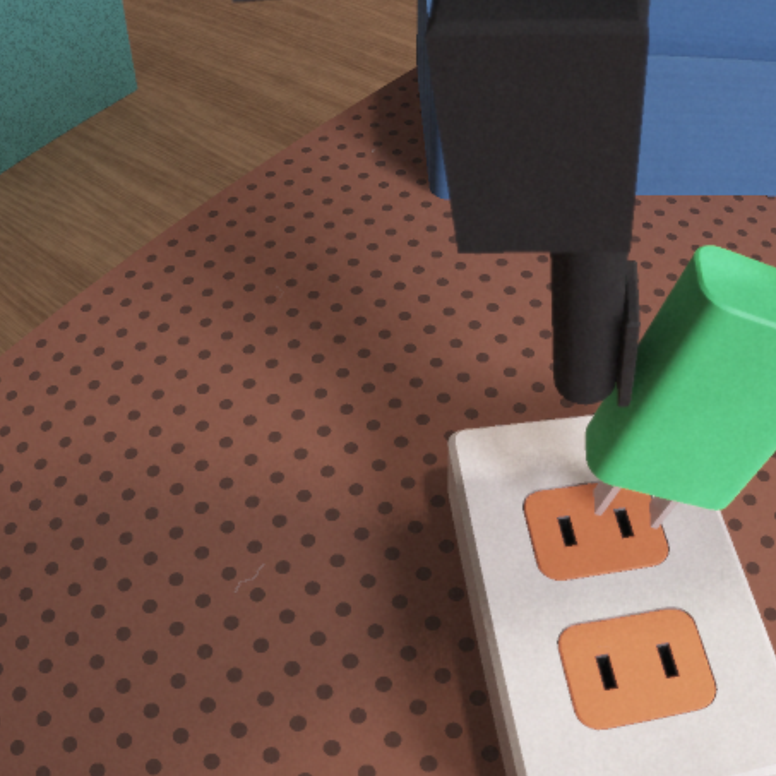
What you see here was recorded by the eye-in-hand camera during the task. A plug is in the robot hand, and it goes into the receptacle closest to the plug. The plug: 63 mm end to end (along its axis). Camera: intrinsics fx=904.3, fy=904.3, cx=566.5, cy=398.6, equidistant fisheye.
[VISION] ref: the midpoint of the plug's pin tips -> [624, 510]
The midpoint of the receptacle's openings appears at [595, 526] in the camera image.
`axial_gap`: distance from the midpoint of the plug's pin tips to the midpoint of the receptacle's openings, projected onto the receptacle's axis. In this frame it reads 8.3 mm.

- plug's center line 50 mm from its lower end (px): [745, 348]
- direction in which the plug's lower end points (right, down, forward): [-0.37, 0.64, 0.68]
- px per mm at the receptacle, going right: 4.6
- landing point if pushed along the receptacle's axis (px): [618, 531]
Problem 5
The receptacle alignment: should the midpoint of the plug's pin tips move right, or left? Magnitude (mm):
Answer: left, 5.0 mm
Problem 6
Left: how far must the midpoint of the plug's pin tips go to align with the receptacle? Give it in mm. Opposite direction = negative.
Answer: 5.0
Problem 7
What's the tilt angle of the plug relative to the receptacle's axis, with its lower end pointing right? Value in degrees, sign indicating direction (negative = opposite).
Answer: -14
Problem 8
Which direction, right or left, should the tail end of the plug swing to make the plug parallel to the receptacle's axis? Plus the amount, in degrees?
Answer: left, 14 degrees
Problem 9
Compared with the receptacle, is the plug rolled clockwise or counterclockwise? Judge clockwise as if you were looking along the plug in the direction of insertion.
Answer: clockwise
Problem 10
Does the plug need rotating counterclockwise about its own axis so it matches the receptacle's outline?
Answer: yes
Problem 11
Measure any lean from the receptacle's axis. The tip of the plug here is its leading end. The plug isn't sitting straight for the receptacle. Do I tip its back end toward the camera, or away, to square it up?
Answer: Toward
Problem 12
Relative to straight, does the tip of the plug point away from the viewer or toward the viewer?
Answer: toward
